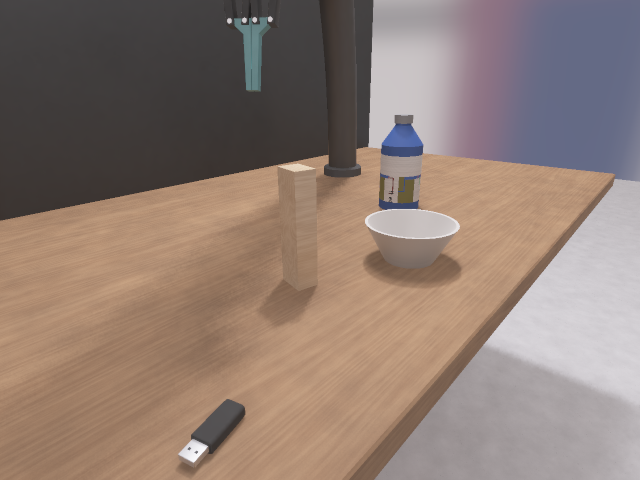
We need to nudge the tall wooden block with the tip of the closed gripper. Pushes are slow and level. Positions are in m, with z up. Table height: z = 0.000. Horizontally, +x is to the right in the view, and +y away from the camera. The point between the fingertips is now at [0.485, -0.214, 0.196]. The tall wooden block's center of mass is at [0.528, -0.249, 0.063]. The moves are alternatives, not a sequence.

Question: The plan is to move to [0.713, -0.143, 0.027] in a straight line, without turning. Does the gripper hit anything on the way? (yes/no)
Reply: yes

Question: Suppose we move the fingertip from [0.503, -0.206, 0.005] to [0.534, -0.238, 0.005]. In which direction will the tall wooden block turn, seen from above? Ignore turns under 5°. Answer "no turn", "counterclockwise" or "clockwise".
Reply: clockwise

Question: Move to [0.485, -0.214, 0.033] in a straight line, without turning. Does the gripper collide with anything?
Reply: No.
